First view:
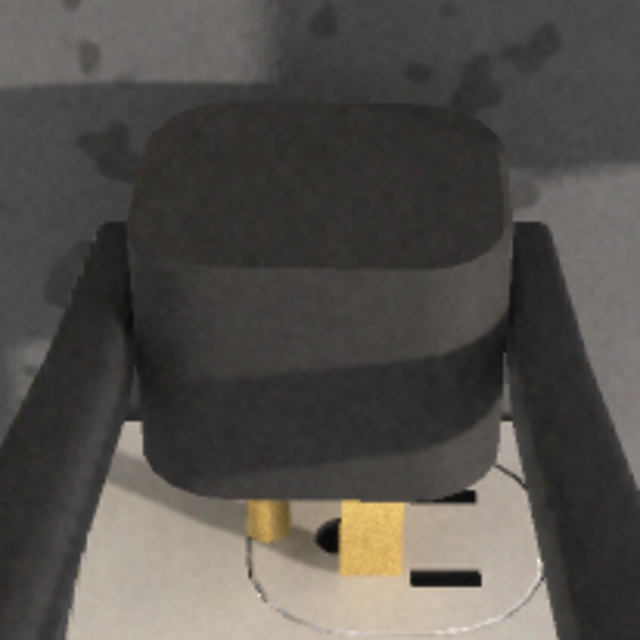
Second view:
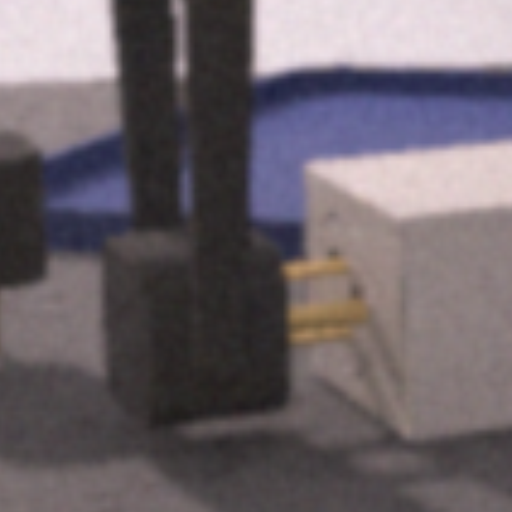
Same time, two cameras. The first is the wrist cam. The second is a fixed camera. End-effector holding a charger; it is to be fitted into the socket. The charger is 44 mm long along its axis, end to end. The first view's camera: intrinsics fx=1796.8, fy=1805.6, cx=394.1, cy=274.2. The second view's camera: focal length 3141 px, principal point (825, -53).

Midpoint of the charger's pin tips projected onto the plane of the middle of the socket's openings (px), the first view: (324, 533)
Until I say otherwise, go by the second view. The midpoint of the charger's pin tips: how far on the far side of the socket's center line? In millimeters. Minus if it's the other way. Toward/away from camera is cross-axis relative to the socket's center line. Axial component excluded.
-7
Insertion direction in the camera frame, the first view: [0.00, 0.83, 0.56]
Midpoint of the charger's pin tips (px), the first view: (323, 531)
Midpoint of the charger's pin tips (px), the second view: (356, 304)
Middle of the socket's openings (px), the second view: (344, 294)
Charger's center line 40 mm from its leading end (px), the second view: (143, 330)
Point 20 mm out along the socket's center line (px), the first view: (396, 387)
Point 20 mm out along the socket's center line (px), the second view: (241, 306)
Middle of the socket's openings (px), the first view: (396, 536)
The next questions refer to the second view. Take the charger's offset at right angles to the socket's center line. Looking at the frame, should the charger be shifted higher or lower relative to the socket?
Higher
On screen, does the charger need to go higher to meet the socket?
Yes
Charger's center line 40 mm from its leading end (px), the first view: (322, 213)
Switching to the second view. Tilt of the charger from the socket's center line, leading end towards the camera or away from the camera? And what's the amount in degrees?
Towards, 1°
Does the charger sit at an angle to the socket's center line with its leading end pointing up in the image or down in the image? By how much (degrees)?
0°
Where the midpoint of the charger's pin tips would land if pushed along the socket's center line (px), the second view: (357, 304)
